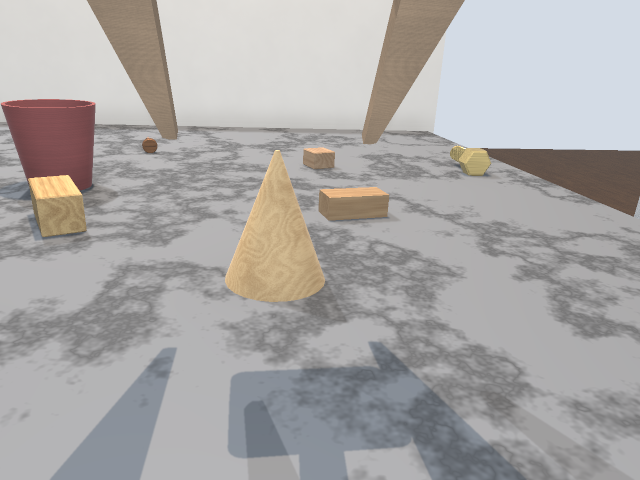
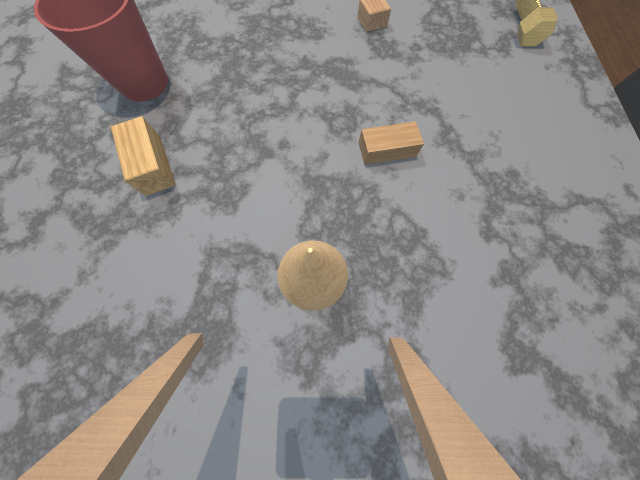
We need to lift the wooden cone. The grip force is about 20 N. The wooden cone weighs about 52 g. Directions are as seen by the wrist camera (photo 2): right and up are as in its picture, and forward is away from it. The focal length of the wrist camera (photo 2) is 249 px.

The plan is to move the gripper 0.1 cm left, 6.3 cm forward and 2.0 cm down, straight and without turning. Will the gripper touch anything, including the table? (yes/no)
no

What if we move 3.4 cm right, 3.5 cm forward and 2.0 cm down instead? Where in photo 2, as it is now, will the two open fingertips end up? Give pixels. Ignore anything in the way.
(286, 348) and (428, 351)

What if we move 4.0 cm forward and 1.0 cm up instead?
(233, 296) and (371, 299)

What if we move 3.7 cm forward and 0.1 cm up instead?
(230, 314) and (372, 316)

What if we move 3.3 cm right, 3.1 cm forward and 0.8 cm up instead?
(283, 303) and (430, 306)
